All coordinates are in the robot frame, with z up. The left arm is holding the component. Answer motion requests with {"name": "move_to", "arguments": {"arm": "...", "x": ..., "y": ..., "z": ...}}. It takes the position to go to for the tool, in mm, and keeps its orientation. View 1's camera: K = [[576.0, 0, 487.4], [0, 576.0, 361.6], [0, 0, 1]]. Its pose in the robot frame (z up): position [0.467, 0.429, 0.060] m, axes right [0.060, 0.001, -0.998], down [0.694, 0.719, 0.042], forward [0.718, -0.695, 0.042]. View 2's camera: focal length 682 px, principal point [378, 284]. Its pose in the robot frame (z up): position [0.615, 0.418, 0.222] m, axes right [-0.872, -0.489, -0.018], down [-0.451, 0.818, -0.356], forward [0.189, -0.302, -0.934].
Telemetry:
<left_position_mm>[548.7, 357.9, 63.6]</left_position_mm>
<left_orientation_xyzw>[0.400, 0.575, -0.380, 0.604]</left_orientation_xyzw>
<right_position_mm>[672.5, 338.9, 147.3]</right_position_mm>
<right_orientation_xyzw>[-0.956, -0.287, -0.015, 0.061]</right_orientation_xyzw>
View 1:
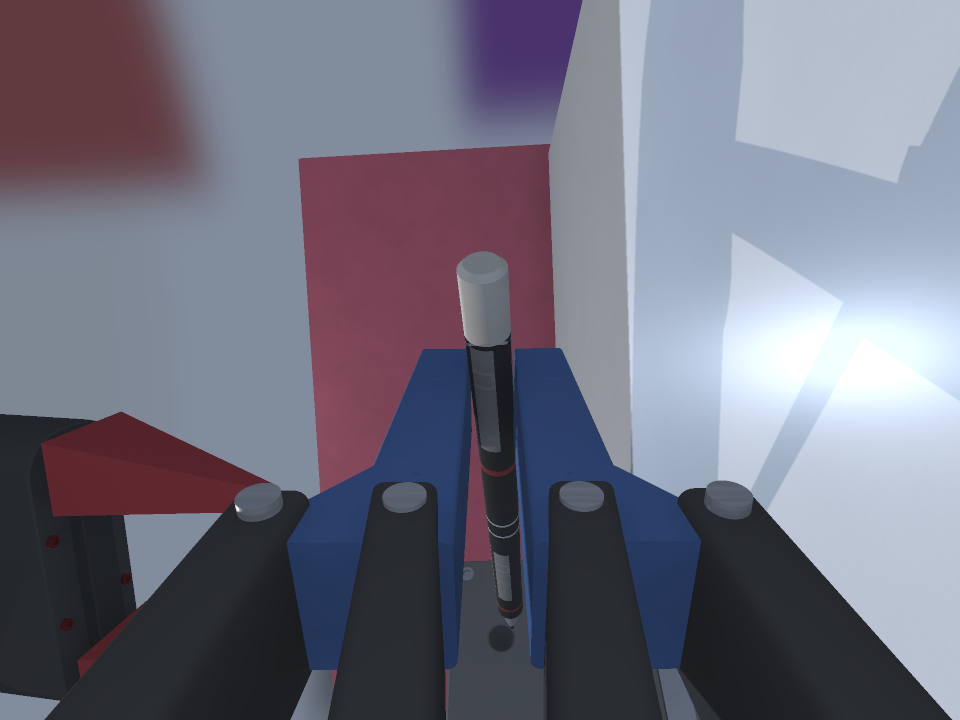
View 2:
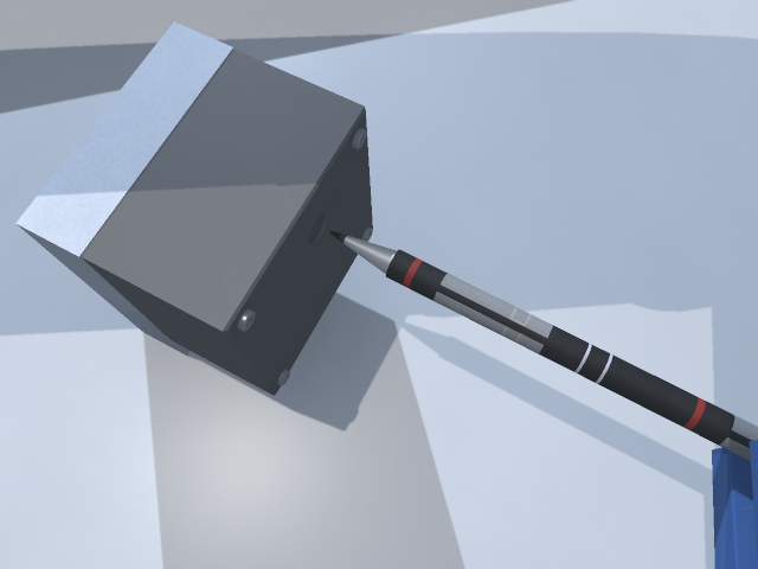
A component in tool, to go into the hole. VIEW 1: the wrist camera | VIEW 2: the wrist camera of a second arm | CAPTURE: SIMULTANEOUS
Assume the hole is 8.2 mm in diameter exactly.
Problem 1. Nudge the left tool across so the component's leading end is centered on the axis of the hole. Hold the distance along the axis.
{"name": "move_to", "arguments": {"arm": "left", "x": 548.6, "y": 360.1, "z": 67.3}}
